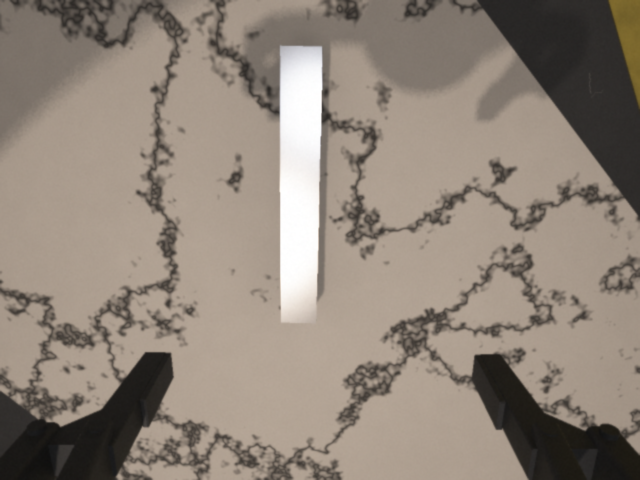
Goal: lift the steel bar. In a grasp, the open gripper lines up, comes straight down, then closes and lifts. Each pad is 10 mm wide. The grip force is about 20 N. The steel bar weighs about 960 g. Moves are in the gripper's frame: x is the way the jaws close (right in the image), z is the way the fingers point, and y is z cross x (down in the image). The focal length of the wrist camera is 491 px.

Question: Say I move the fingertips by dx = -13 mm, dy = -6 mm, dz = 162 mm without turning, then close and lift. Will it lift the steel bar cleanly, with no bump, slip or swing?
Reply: Yes
